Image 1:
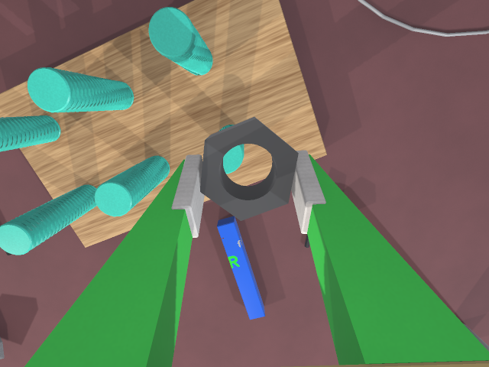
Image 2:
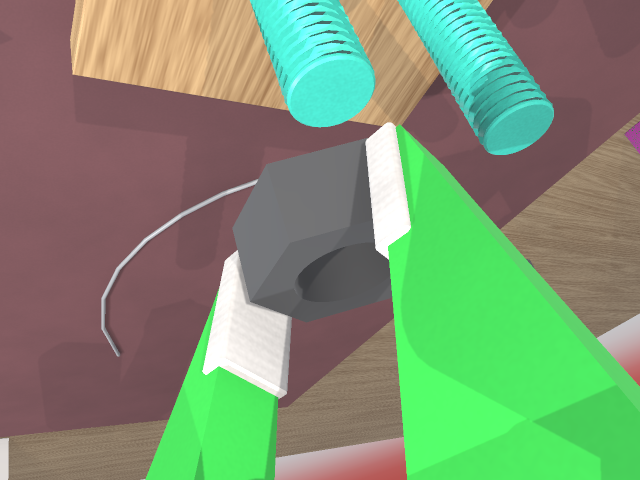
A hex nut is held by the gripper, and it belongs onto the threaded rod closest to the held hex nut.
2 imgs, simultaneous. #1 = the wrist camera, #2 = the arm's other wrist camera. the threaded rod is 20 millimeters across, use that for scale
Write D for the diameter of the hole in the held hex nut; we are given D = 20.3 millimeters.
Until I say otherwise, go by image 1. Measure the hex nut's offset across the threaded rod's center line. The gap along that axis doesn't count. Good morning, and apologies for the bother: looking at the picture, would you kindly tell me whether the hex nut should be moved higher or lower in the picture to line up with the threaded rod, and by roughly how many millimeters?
Lower, by 1 mm

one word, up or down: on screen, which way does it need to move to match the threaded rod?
down

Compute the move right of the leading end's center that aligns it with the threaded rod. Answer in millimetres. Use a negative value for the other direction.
-11
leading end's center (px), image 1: (247, 162)
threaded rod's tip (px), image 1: (223, 155)
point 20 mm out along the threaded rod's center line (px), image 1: (219, 164)
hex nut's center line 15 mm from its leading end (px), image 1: (248, 171)
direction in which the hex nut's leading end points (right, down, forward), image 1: [0.00, -0.29, 0.96]
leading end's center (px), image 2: (322, 202)
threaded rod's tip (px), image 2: (332, 95)
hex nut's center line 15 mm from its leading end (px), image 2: (344, 265)
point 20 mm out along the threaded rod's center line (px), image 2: (362, 166)
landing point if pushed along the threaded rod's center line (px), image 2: (296, 130)
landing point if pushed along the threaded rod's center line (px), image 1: (247, 153)

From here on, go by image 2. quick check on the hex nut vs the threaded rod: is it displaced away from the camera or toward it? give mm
away from the camera, 6 mm
